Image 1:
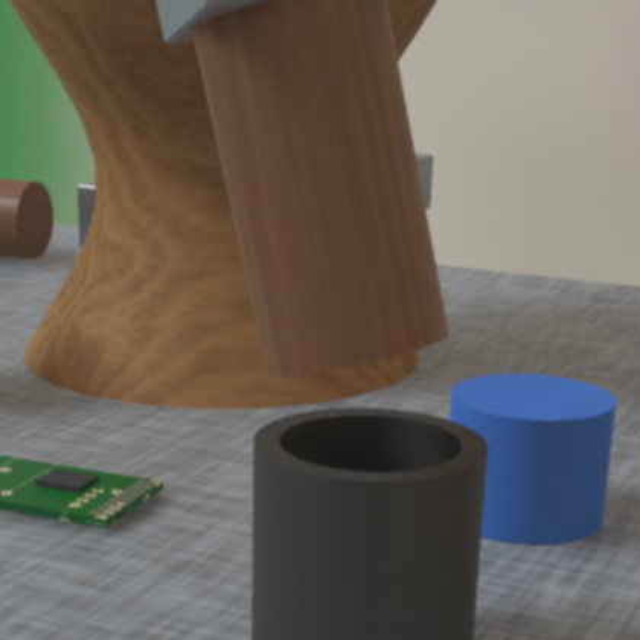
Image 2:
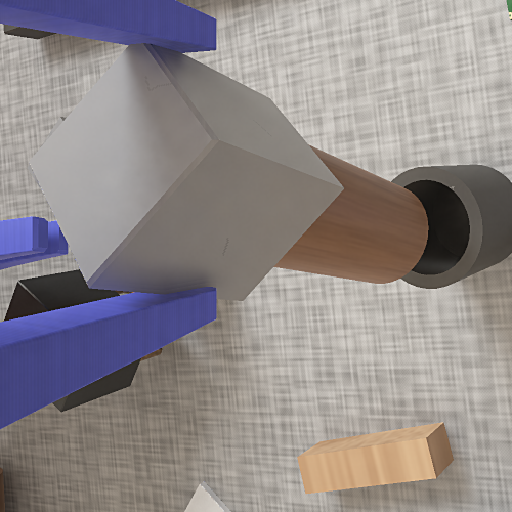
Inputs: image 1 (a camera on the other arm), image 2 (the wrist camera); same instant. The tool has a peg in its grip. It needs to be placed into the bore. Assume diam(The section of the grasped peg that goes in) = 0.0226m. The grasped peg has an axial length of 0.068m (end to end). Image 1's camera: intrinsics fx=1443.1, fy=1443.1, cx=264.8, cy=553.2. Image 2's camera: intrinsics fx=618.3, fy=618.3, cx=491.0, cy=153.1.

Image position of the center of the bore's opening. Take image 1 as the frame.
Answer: (370, 441)
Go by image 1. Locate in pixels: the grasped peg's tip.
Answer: (357, 353)
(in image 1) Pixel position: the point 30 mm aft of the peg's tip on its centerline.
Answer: (306, 102)
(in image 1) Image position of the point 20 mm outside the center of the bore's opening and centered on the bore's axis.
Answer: (376, 286)
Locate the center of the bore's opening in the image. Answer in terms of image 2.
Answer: (426, 227)
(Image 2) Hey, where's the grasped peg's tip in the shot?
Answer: (384, 233)
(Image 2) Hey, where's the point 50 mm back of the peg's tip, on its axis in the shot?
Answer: (217, 182)
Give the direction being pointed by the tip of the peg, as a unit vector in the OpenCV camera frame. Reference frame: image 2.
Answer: [0.37, 0.27, 0.89]
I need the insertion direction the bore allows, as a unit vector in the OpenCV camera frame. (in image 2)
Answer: [0.38, 0.00, 0.93]
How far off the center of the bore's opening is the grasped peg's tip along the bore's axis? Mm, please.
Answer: 12.5 mm
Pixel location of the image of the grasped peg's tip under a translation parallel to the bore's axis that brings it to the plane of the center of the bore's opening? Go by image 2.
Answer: (411, 227)
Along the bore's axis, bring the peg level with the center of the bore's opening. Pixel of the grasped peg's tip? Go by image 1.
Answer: (353, 450)
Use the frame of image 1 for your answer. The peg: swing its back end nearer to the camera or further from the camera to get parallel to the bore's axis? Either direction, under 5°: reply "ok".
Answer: Nearer
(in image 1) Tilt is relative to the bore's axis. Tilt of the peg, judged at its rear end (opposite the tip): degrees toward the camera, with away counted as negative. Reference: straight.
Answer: -8°
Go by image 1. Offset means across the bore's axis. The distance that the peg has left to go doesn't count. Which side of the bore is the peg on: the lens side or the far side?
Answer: the lens side
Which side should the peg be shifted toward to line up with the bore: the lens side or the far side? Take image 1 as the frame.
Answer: the far side
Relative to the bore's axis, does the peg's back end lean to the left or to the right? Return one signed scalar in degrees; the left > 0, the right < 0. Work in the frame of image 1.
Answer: 14
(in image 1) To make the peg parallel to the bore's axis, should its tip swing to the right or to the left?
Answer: Left
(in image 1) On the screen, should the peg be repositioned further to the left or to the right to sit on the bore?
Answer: It should be repositioned further to the right.
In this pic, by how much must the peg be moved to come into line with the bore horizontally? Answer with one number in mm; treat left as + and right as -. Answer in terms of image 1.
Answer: -2.0 mm
